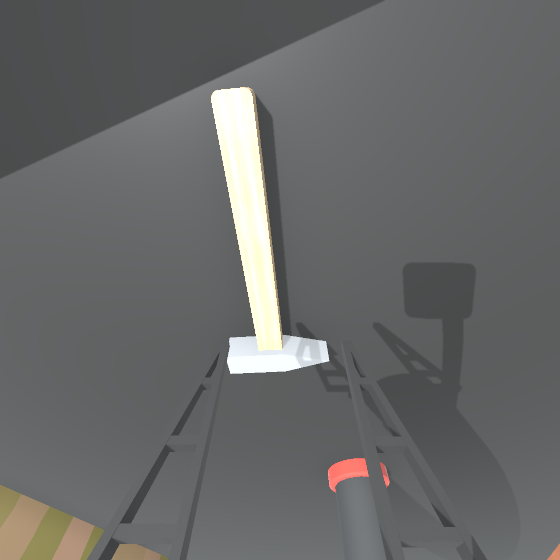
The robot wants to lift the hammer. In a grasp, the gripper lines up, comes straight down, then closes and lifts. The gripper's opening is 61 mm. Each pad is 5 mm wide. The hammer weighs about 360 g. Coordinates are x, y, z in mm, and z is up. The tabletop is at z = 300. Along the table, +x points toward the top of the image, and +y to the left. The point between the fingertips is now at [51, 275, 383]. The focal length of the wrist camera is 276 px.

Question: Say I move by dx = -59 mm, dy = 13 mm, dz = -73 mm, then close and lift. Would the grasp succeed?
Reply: Yes.

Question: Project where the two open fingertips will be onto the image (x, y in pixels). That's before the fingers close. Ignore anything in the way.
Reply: [234, 326] and [303, 326]

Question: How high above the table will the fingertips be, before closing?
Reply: 10 mm
